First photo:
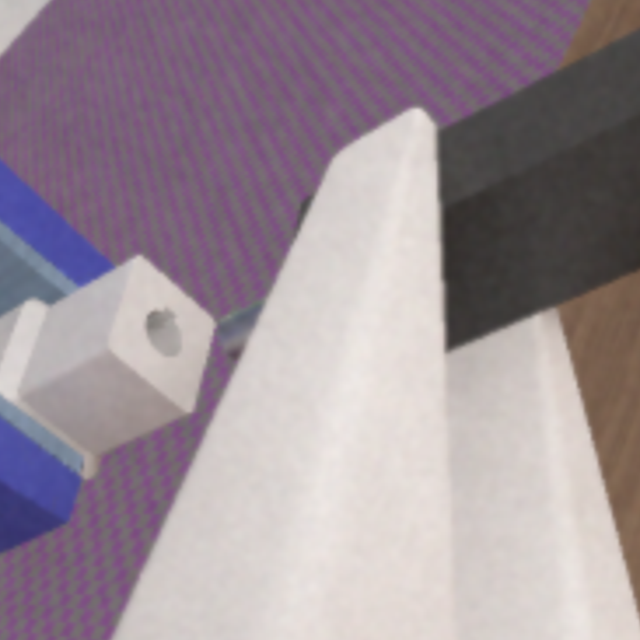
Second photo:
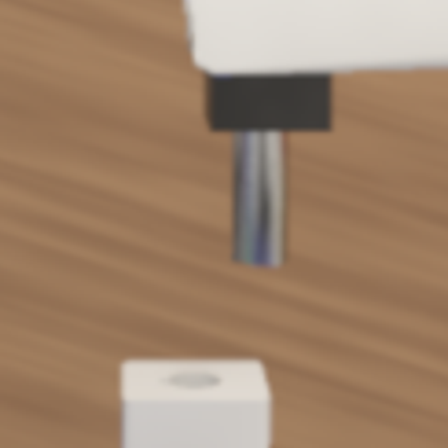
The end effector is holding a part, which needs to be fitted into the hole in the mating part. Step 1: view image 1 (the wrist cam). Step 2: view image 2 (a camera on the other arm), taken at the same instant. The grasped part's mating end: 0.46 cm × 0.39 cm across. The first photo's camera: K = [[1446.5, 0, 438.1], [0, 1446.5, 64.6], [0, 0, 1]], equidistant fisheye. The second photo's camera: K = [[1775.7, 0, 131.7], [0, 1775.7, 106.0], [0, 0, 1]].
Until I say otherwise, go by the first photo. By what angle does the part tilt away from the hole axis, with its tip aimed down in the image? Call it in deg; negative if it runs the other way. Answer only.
-2
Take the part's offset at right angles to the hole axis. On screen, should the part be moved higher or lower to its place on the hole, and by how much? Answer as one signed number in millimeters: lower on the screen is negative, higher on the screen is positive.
+3.1 mm
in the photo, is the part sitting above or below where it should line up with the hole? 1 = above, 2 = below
2
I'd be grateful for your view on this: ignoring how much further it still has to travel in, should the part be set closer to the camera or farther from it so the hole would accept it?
farther
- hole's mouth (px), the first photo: (163, 333)
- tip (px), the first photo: (233, 339)
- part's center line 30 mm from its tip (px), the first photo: (545, 195)
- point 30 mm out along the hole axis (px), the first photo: (431, 191)
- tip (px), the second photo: (263, 261)
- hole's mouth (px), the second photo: (194, 380)
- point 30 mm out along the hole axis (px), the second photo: (195, 16)
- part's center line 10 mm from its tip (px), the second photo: (264, 139)
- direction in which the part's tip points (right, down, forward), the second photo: [0.00, 0.99, 0.11]
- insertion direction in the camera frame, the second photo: [0.00, 0.99, 0.15]
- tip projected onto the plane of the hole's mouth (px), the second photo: (262, 380)
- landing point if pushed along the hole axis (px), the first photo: (150, 380)
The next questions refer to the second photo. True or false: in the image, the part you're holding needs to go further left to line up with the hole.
True
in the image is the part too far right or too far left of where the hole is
too far right
